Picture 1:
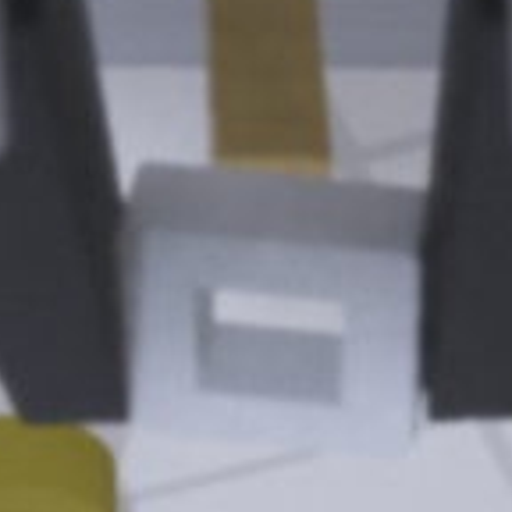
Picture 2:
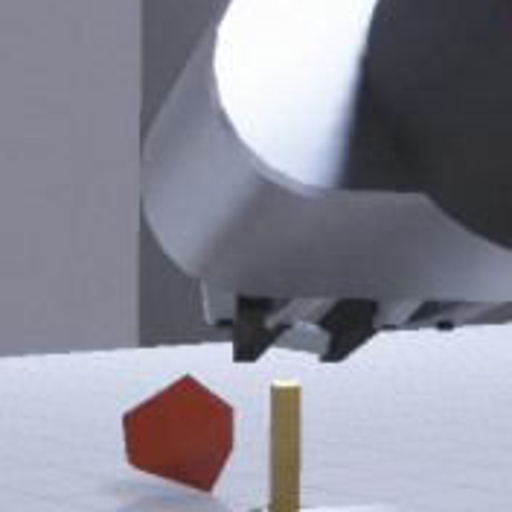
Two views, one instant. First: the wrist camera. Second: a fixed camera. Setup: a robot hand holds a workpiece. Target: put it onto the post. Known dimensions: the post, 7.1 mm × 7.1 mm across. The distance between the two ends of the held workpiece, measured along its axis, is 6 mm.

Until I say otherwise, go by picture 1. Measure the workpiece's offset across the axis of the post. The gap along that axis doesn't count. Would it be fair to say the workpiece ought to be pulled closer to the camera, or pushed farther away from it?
pushed
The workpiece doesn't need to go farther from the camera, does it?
Yes, it does.
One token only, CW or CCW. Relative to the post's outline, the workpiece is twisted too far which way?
CCW
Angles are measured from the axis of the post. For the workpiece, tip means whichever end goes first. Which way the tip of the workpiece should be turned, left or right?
It should be turned to the left.
